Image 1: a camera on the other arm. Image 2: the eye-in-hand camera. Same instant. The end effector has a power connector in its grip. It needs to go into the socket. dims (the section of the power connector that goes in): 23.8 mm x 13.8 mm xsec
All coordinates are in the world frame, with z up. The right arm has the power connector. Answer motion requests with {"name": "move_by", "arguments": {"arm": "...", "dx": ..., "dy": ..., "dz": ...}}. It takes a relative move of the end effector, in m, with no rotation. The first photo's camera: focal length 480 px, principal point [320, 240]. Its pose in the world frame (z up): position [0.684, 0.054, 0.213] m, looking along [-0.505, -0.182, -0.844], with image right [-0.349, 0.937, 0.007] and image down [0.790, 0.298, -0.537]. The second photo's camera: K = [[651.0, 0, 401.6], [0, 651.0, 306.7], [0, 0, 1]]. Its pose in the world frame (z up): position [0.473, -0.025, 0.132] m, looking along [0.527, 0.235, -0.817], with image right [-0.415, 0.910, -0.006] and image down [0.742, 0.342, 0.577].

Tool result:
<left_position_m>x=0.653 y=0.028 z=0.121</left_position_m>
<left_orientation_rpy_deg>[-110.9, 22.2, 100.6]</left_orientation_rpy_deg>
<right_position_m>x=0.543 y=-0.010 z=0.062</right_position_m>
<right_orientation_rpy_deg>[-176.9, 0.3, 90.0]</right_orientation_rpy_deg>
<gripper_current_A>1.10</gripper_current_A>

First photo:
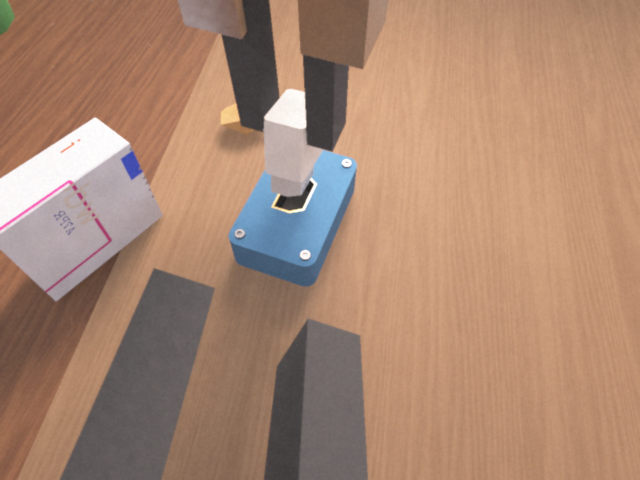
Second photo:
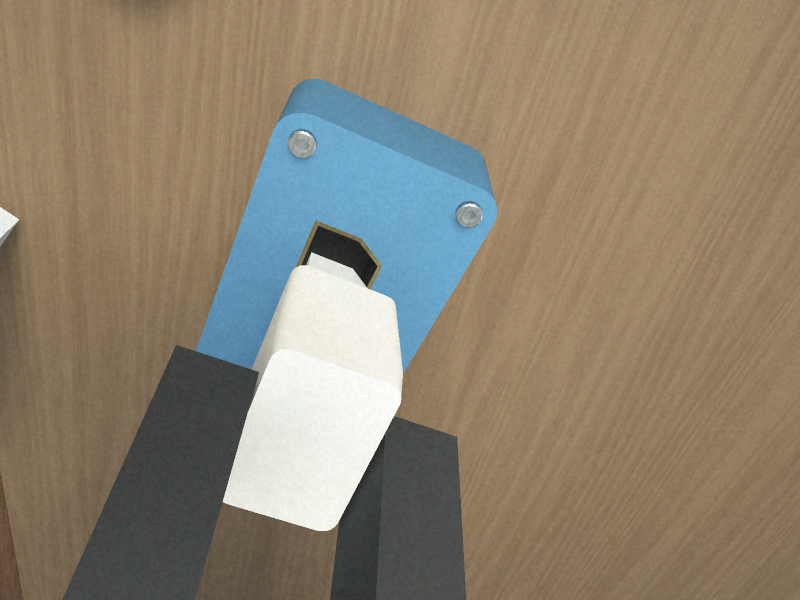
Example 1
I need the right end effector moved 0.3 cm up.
{"name": "move_by", "arguments": {"arm": "right", "dx": 0.000, "dy": 0.000, "dz": 0.003}}
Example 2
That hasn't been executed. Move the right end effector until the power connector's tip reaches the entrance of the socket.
{"name": "move_by", "arguments": {"arm": "right", "dx": -0.001, "dy": 0.000, "dz": -0.010}}
